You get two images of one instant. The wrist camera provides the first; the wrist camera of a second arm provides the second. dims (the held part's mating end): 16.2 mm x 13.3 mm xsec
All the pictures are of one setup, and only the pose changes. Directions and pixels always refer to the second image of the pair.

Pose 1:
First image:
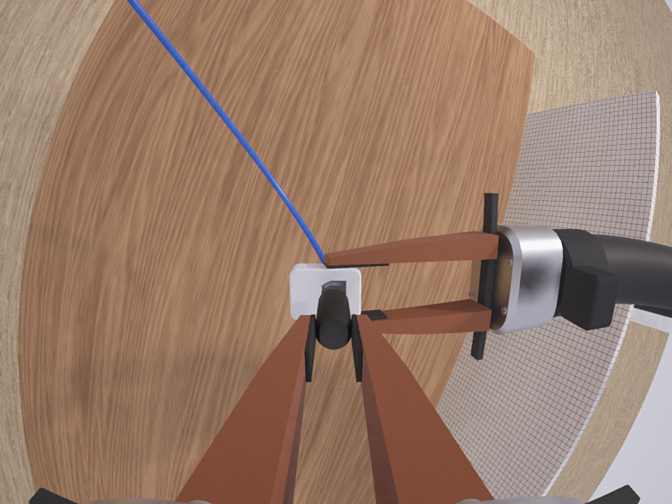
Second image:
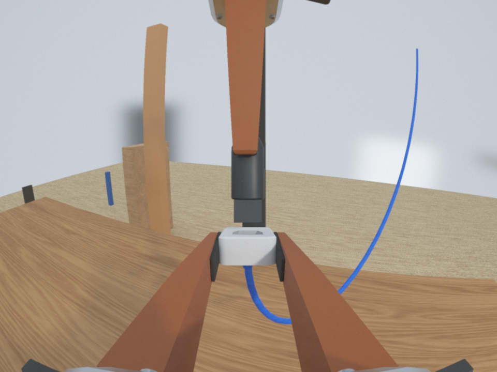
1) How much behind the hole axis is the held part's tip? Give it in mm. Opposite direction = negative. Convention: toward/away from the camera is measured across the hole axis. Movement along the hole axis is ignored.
0.0
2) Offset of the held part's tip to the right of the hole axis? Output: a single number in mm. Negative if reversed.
0.0
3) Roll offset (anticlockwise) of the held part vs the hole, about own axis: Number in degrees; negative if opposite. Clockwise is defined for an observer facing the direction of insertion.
0
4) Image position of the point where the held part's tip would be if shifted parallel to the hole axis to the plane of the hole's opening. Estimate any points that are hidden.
(247, 232)
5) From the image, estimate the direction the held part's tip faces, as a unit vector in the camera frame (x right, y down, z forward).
[0.00, 1.00, -0.03]

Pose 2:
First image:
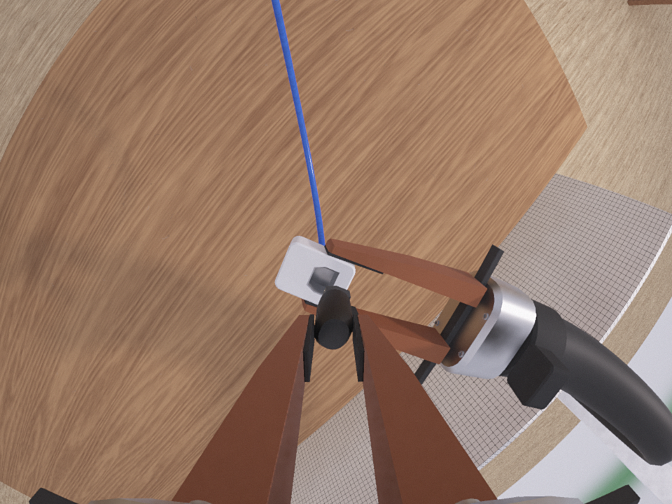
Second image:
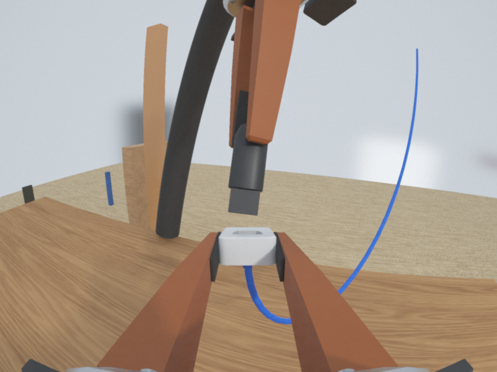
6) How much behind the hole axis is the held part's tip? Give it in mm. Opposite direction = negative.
-8.8
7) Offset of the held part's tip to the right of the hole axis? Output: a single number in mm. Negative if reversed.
-3.0
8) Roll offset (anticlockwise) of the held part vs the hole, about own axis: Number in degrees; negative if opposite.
2
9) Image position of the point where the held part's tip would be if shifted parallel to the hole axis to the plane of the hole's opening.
(242, 234)
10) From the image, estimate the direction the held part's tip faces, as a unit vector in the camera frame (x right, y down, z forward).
[-0.12, 0.99, -0.08]
